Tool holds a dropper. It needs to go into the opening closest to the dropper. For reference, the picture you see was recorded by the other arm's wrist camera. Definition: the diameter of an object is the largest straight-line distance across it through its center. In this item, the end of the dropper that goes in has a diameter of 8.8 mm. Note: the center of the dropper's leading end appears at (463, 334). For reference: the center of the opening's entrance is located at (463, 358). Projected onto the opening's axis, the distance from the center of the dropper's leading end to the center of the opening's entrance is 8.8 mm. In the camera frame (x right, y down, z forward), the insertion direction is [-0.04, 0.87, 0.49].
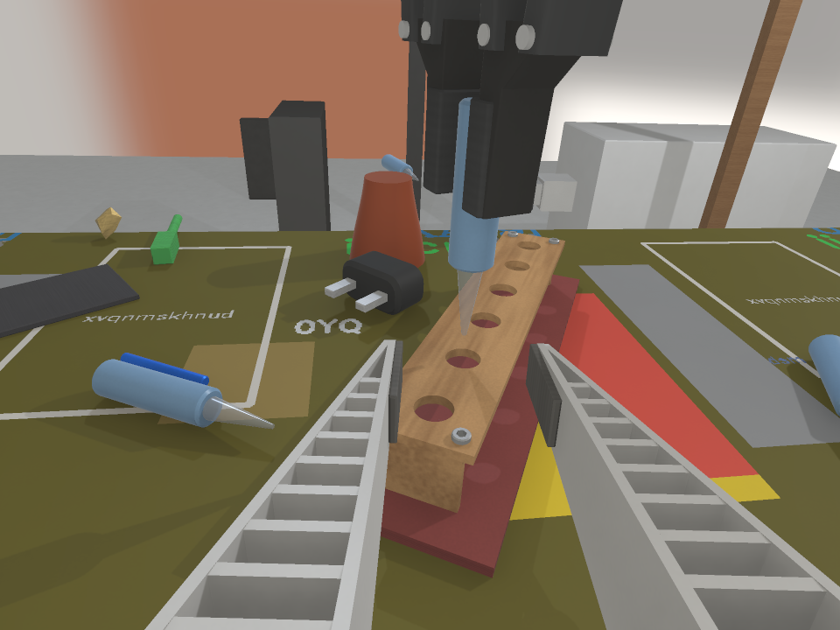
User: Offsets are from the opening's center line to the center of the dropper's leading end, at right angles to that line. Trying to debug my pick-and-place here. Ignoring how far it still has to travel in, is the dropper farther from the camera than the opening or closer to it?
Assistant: Farther
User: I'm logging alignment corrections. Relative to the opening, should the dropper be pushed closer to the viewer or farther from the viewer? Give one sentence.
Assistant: It should be pushed closer to the viewer.
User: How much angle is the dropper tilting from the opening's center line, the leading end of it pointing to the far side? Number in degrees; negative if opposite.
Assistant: 0.0
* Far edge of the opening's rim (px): (464, 348)
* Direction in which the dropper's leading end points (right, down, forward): [-0.04, 0.87, 0.49]
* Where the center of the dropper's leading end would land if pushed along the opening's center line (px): (461, 355)
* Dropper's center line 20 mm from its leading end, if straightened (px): (468, 281)
